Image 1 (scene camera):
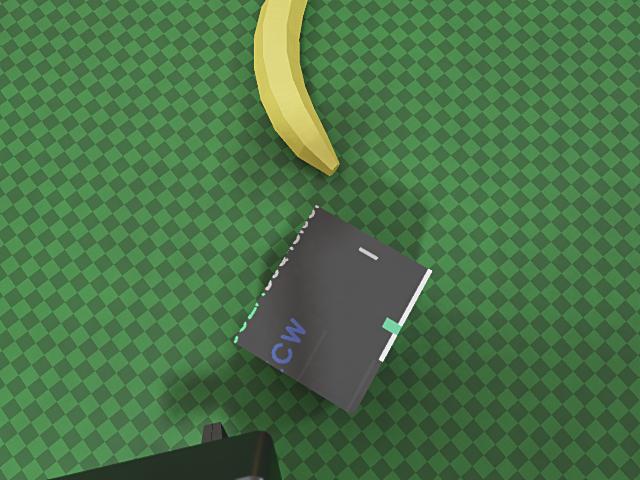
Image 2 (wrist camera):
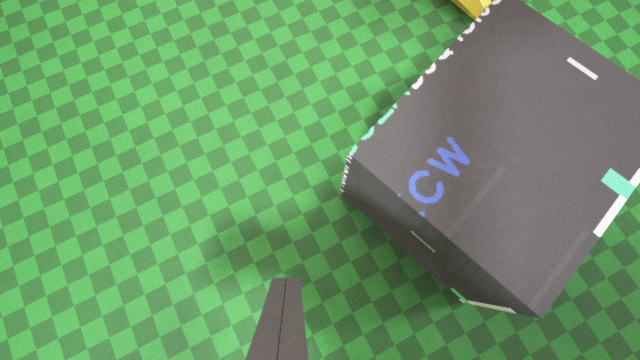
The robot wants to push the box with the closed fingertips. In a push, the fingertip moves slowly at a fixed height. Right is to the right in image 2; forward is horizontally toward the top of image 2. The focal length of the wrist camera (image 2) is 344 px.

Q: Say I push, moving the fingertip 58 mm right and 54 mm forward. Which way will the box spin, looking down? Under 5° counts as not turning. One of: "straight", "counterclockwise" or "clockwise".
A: clockwise

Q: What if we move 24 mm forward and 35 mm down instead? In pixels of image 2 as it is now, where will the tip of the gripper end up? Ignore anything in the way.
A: (297, 230)

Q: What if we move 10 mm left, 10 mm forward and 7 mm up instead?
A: (251, 261)

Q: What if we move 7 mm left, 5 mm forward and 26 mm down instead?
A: (277, 276)
